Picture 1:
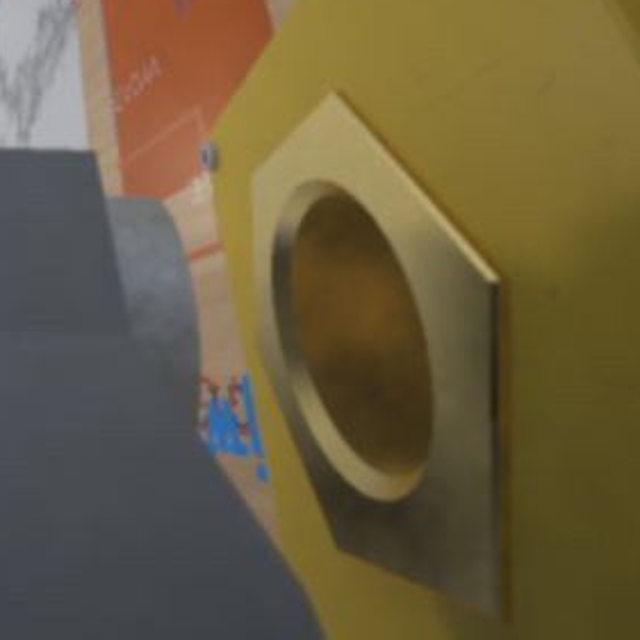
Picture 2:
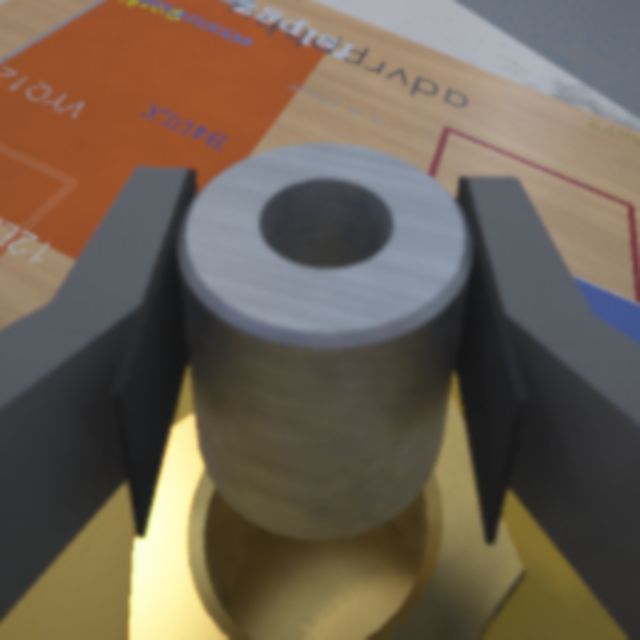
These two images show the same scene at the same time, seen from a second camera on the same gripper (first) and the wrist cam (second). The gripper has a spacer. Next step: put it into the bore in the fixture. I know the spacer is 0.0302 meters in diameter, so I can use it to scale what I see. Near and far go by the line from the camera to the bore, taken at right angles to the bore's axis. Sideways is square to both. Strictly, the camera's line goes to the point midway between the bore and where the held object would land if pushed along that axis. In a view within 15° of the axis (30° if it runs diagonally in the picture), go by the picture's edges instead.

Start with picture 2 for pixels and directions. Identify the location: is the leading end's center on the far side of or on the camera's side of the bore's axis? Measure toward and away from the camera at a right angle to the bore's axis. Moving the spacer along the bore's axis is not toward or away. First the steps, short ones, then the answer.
Picture 2: leading end at [320, 404], bore at [314, 505]
Picture 1: leading end at [153, 326], bore at [333, 325]
Let g be the gap along the axis, d the offset away from picture 2's camera, and s the offset to the right in picture 2
s ≈ 2.4 mm
In picture 2 it looks 9.9 mm out along the axis: 0.5 g + 0.87 d - 0.02 s = 9.9
In picture 1 it looks 18.8 mm out along the axis: 0.91 g + 0.23 d - 0.36 s = 18.8
Solving: g = 21.9 mm, d = -1.2 mm
Answer: camera's side
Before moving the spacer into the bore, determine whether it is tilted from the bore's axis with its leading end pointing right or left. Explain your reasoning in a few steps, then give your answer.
Leading end at [320, 404]
20 mm back along its center line: [324, 282]
If it were straight, that would be at [307, 283]
The difference has a component of 17.5 px right
At about 9.18 px/mm, that's 17.5 / 9.18 = 1.9 mm
Its rear end leans asin(1.9 / 20) = 5° that way, so its leading end points left
Answer: left
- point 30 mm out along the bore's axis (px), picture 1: [82, 332]
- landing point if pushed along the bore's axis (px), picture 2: [333, 510]
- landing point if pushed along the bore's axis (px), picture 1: [343, 321]
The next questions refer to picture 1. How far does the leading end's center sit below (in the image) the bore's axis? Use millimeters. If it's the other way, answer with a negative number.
-0.4
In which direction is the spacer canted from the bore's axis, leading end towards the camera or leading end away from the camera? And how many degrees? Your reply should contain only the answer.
5° away
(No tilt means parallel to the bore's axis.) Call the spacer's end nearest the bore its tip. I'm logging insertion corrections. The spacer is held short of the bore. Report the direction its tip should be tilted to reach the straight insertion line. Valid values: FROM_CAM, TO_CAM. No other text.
TO_CAM
